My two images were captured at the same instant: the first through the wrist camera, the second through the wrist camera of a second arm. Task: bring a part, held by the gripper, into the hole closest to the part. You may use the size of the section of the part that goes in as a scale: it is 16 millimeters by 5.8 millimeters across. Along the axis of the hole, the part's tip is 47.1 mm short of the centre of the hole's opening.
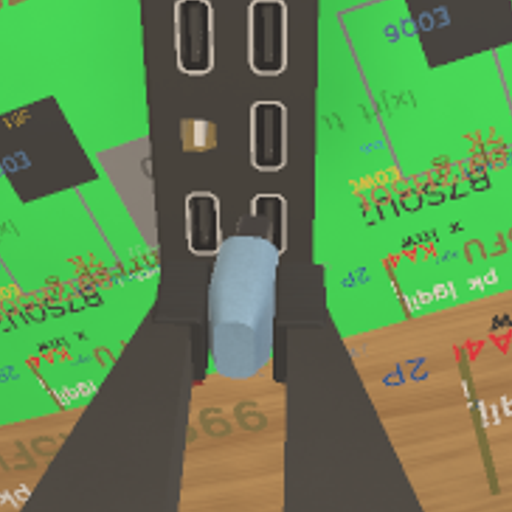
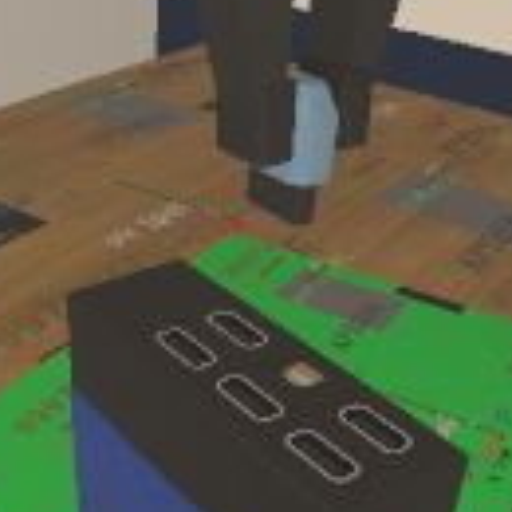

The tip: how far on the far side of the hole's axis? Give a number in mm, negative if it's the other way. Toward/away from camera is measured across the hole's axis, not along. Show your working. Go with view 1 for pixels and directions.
View 1: tip at (255, 249), hole at (268, 136)
View 2: tip at (278, 210), hole at (249, 397)
Let g be the gap along the axis, d the offset away from view 1's camera, and s the offset to the right in view 1
s ≈ -1.2 mm
In view 1 it looks 20.8 mm out along the axis: 0.51 g + 0.86 d = 20.8
In view 2 it looks 36.7 mm out along the axis: 0.81 g + 0.47 d - 0.35 s = 36.7
Solving: g = 46.9 mm, d = -3.6 mm
=> -3.6
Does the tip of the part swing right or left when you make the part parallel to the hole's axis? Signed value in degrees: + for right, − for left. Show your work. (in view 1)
Tip at (255, 249)
20 mm back along its center line: (240, 321)
If it were straight, that would be at (250, 322)
The difference has a component of 10.0 px left
At about 6.0 px/mm, that's 10.0 / 6.0 = 1.7 mm
Its tail end leans asin(1.7 / 20) = 5° that way, so its tip points right
=> -5
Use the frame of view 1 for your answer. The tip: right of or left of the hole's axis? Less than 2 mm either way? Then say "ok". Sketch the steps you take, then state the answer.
Tip at (255, 249), hole at (268, 136)
Gap along the axis ≈ 47.1 mm
Pushed straight in, it lands at (264, 120)
Its miss has a component of 5.3 px left
Scale that way ≈ 4.5 px/mm
Offset = 5.3 / 4.5 = 1.2 mm
=> ok
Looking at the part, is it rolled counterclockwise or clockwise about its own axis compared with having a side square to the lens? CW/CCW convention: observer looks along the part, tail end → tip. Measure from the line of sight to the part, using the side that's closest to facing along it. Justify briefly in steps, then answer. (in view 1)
Across its tip, its midline runs from (239, 248) to (271, 250)
Square to the camera, that would run from (239, 246) to (270, 252)
So it's rolled about 9° counterclockwise
=> Counterclockwise
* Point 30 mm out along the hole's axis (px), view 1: (263, 213)
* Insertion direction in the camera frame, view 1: [0.01, -0.53, 0.85]
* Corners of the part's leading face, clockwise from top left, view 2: (241, 198), (264, 194), (316, 223), (293, 227)
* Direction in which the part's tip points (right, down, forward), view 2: [-0.09, 0.88, 0.47]
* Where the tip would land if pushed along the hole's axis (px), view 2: (263, 405)
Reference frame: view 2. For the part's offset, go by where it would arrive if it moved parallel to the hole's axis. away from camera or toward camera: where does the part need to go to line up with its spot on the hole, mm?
away from camera, 2.5 mm
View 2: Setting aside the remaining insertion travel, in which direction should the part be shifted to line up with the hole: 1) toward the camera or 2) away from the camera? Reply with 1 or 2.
2
